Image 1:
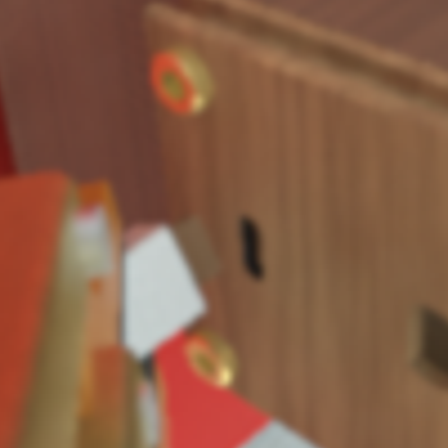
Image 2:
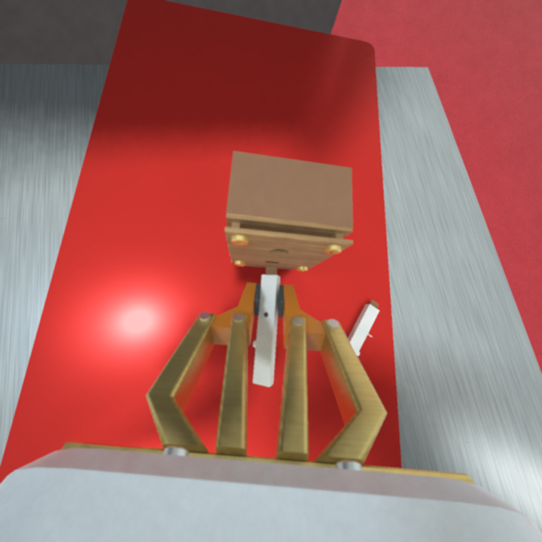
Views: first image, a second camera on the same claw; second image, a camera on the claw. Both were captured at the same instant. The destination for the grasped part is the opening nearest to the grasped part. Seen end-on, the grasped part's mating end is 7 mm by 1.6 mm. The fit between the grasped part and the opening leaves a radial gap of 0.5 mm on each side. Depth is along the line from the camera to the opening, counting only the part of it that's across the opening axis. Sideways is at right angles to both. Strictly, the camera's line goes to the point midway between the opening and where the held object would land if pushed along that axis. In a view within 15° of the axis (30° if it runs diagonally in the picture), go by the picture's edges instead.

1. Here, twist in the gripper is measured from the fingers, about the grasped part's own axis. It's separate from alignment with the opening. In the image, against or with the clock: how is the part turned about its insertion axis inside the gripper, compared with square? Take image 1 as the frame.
against the clock
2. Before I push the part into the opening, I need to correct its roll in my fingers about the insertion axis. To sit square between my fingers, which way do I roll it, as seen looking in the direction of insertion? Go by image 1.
Clockwise
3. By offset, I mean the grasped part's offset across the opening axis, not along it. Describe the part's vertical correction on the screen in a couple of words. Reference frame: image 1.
Move it down
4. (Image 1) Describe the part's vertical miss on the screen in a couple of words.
Too far up
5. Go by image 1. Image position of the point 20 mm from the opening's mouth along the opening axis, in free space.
(106, 358)
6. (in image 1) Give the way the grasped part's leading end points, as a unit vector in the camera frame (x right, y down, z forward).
[0.76, -0.46, 0.46]
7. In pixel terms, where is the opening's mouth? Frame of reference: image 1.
(251, 248)
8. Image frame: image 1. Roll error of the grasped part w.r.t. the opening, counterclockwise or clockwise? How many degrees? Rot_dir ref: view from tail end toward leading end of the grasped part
Unclear from this view: probably between 25 degrees counterclockwise and 53 degrees counterclockwise. A closer look or another angle would help.
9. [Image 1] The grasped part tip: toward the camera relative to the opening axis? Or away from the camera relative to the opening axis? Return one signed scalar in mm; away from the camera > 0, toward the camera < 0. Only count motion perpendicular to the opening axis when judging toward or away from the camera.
3.5
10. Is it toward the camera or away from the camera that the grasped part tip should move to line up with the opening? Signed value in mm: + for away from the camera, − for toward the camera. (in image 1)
-3.5
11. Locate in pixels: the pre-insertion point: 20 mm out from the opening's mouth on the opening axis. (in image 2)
(270, 297)
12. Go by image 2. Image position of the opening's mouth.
(272, 262)
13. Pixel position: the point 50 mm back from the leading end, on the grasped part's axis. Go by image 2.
(264, 357)
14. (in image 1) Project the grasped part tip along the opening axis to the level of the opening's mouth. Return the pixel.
(217, 233)
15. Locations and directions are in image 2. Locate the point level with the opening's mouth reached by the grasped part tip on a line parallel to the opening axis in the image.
(271, 264)
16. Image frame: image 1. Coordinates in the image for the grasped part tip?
(205, 241)
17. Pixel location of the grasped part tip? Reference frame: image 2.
(271, 266)
